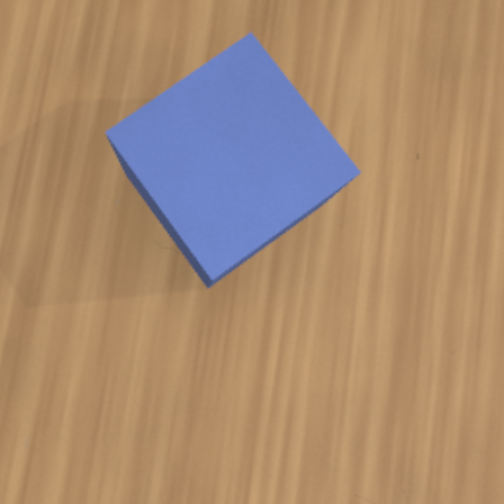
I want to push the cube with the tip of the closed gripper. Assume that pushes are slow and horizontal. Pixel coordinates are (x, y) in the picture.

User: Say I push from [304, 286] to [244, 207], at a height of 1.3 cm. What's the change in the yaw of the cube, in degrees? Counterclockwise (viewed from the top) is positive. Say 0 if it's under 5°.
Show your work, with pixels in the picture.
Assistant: In the picture, it goes mostly up.
The center of mass is at [227, 173]. Projected to the push's height, it's at [225, 181].
The push's line passes through the center of mass.
Pushing up, through the center of mass, slides it with almost no turn.
Answer: 0
